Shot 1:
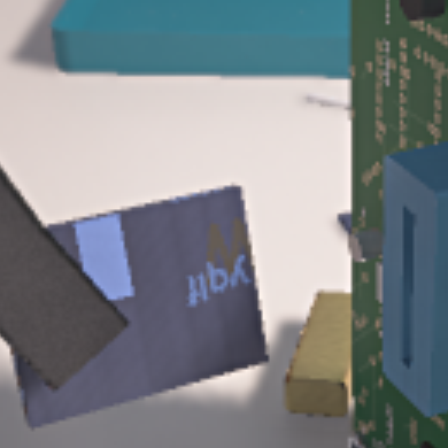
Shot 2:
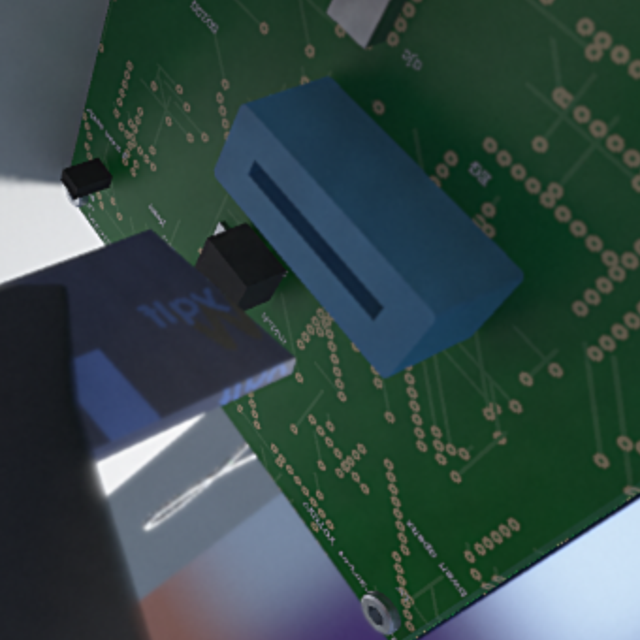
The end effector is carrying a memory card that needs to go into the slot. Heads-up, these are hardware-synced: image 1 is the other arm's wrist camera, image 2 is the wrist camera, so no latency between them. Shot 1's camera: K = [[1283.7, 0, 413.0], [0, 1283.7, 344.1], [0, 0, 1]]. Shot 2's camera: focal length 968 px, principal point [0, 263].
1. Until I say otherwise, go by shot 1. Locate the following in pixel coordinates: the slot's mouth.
[407, 290]
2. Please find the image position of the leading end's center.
[253, 274]
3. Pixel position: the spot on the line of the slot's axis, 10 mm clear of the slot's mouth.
[342, 309]
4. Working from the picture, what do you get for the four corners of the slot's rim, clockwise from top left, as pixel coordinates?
[403, 205], [414, 214], [410, 370], [400, 360]
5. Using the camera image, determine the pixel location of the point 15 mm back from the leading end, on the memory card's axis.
[143, 302]
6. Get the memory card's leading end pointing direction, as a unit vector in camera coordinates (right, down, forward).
[0.87, -0.25, 0.42]
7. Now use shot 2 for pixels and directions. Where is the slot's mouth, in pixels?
[311, 237]
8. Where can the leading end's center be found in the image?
[217, 295]
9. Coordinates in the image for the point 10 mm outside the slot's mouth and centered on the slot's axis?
[246, 263]
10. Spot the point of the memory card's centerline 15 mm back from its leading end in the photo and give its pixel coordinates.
[100, 342]
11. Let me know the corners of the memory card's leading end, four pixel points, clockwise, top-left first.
[152, 228], [297, 357], [293, 372], [150, 242]
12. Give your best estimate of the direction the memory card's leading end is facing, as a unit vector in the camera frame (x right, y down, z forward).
[0.88, -0.31, 0.37]
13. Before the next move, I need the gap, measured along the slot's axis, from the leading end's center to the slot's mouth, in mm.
20 mm
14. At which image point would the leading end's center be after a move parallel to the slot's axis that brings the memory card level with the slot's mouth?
[357, 236]
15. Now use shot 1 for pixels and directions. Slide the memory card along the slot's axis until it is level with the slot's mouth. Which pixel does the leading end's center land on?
[386, 239]
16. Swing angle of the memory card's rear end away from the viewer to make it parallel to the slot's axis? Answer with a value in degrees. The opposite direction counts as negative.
-1
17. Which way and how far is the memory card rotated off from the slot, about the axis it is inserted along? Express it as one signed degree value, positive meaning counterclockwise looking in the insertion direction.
+15°
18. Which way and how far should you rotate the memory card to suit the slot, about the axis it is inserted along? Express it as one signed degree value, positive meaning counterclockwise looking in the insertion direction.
-15°
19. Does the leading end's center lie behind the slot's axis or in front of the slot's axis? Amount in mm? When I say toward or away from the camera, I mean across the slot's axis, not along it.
behind, 2 mm
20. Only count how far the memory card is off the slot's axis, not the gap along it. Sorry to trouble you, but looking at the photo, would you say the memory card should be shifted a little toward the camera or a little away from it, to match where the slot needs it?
toward
